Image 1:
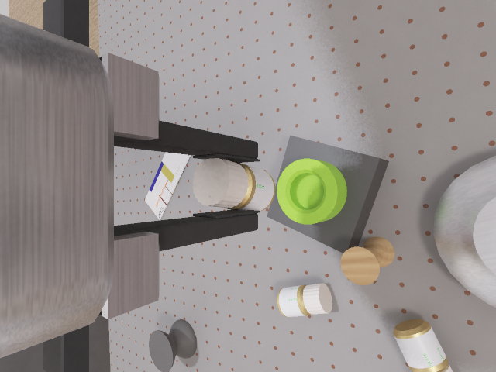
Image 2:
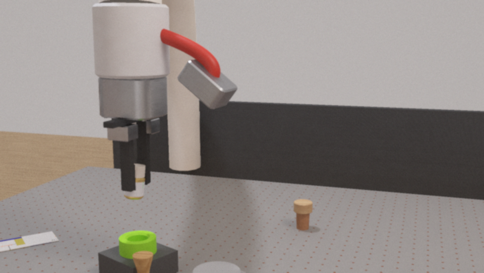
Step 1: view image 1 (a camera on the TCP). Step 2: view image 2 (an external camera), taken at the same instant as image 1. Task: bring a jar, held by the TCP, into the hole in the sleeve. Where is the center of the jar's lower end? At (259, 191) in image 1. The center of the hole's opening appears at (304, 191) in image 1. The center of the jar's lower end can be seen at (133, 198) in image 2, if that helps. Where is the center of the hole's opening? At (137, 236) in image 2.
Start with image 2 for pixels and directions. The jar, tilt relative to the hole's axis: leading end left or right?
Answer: Left

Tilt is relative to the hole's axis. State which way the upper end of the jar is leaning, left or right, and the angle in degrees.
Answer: Right, 6 degrees

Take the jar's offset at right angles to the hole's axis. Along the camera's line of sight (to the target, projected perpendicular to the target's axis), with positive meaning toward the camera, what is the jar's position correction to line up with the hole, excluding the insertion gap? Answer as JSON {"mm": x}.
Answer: {"mm": 2.6}

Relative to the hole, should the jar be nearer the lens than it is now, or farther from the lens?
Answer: Nearer

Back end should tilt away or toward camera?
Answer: toward

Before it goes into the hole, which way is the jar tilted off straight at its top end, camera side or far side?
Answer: Far side

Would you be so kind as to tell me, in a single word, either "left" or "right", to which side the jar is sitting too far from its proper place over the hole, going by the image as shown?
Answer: left

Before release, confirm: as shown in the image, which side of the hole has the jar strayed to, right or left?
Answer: Left
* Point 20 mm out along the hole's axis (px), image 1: (288, 192)
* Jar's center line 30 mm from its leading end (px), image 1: (219, 182)
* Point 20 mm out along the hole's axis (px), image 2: (136, 219)
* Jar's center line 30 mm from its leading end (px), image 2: (135, 170)
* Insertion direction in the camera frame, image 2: [0.00, 0.98, 0.19]
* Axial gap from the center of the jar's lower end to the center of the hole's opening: 42.5 mm
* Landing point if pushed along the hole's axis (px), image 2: (135, 236)
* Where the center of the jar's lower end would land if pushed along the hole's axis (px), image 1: (299, 190)
